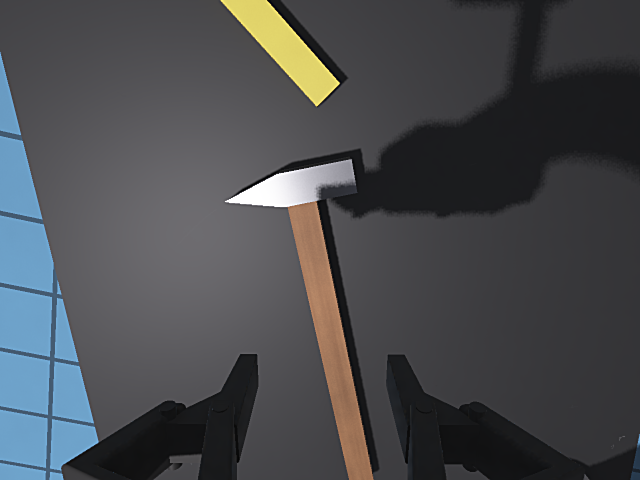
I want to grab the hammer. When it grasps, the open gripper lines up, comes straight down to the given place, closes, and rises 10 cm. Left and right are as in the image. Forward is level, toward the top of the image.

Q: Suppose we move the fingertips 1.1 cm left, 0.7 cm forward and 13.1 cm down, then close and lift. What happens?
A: It's held firmly, and lifts cleanly.

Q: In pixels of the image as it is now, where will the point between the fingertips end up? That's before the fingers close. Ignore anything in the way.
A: [306, 246]

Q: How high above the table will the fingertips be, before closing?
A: 0.7 cm
